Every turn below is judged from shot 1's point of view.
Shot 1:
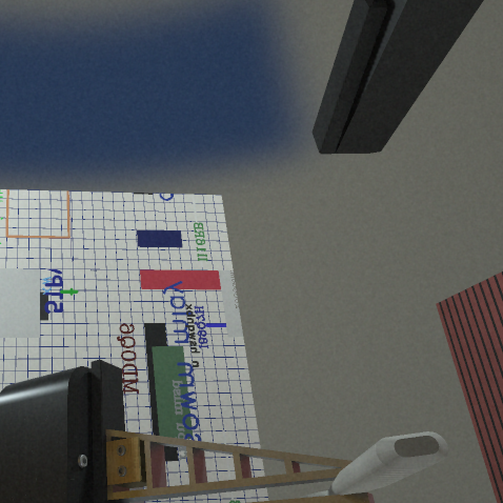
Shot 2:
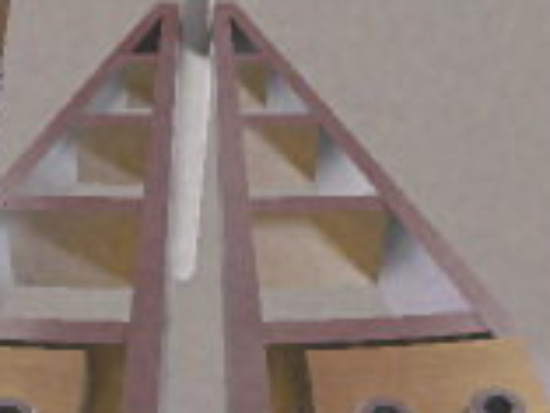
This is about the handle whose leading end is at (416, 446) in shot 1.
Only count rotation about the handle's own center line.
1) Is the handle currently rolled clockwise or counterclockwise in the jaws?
Counterclockwise
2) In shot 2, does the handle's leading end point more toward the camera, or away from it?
Away
